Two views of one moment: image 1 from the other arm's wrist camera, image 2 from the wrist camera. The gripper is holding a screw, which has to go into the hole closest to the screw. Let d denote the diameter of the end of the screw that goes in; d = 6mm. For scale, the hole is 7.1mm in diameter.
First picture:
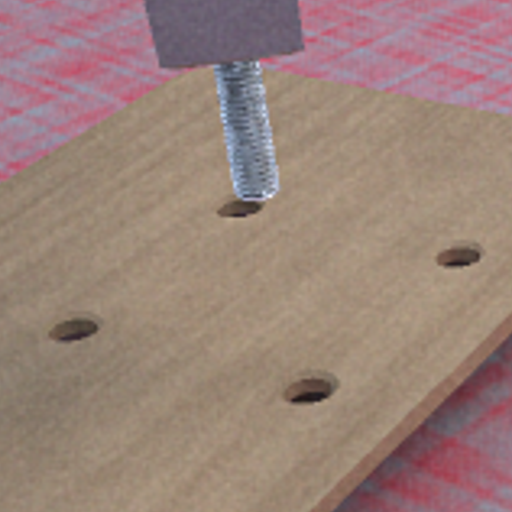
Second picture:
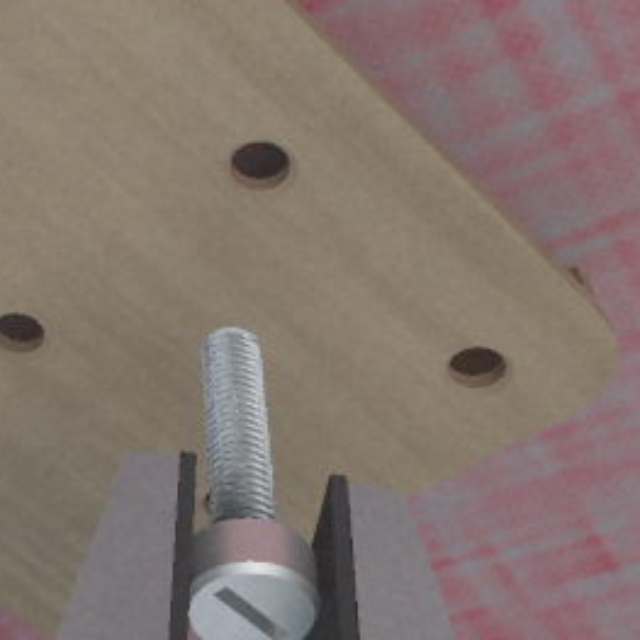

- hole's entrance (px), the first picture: (307, 386)
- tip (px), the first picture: (257, 191)
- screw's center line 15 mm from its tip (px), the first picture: (240, 86)
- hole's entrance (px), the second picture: (260, 170)
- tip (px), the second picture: (230, 347)
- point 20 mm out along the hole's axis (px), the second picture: (264, 279)
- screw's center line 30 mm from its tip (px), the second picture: (249, 594)
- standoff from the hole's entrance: 29.2 mm
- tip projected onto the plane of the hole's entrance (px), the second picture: (229, 179)
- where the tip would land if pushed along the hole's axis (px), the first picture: (291, 376)
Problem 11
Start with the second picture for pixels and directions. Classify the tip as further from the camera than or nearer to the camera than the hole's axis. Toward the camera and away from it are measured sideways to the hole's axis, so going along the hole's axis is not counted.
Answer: further
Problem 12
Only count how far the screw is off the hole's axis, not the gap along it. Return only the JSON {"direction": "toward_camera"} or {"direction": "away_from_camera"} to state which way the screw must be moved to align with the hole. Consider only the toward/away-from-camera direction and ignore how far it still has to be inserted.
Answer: {"direction": "toward_camera"}
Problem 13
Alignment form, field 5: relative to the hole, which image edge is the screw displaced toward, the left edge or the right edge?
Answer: Left edge
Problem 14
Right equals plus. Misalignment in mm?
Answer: -3.6 mm
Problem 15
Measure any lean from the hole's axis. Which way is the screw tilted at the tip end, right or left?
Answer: Left
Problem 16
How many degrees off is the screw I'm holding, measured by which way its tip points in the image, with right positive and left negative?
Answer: -3°
